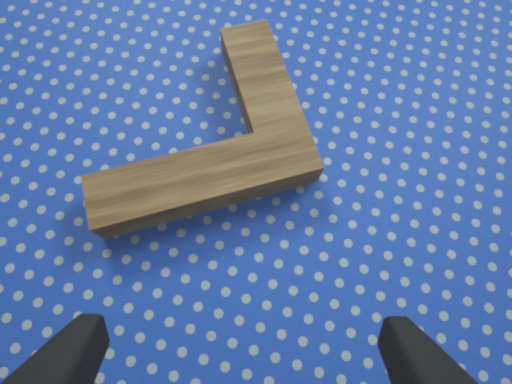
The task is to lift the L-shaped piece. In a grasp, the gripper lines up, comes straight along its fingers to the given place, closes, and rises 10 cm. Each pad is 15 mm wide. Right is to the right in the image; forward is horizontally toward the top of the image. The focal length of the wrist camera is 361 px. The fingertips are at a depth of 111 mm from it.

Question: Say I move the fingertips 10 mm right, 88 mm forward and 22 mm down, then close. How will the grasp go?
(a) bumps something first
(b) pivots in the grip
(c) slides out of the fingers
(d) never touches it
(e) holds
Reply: d
